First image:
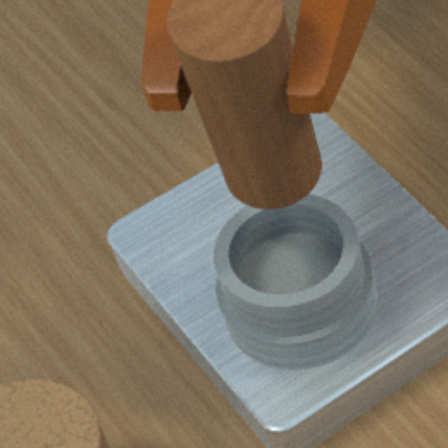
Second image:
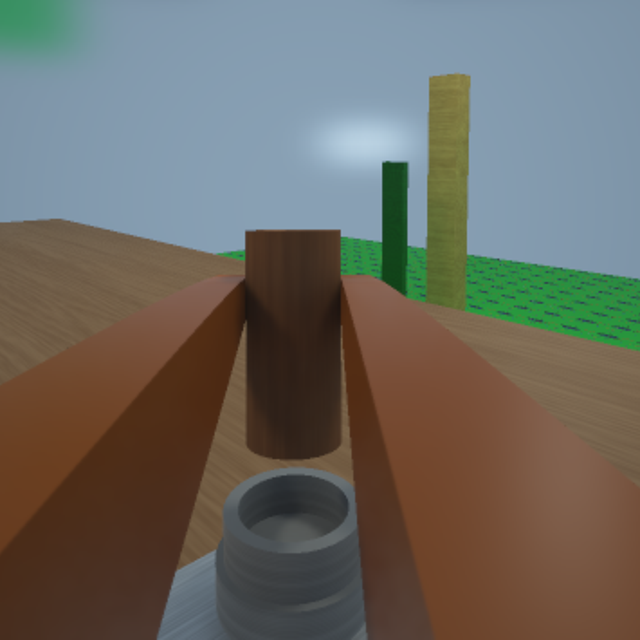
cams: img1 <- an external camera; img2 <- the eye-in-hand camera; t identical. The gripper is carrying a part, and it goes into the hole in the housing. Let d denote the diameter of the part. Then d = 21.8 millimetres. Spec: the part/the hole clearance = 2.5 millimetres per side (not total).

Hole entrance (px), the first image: (286,248)
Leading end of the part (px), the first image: (273,168)
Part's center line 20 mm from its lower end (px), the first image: (255,110)
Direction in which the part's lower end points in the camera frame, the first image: [0.05, 0.42, 0.90]
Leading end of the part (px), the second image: (293,440)
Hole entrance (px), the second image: (293,505)
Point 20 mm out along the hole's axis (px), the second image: (293,425)
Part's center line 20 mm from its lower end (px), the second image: (293,351)
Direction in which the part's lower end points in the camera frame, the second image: [0.01, 1.00, -0.03]
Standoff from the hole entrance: 20 mm
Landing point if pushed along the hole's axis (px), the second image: (294,522)
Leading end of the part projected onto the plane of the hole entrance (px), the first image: (288,226)
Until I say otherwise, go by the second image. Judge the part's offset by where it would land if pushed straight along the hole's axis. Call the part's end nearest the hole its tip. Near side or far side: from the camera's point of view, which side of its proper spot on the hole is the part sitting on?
Near side
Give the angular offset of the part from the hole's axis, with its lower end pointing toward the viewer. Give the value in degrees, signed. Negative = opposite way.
6
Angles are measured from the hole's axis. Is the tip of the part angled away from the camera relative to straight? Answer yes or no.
no
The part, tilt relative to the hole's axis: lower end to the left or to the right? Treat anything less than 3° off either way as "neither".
neither
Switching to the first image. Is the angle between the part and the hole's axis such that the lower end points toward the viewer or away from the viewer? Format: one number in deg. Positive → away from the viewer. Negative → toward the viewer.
6
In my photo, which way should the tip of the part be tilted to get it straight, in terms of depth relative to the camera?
Toward the camera
